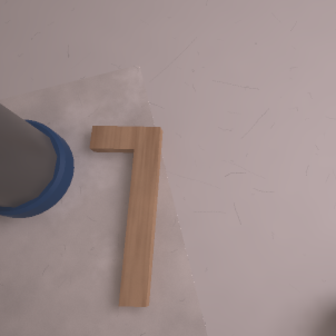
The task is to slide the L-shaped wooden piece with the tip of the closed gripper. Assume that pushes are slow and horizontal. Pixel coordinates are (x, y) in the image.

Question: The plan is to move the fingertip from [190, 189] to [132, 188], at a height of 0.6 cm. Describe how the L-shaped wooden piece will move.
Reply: It slides, and turns counterclockwise by about 20° (seen from above).
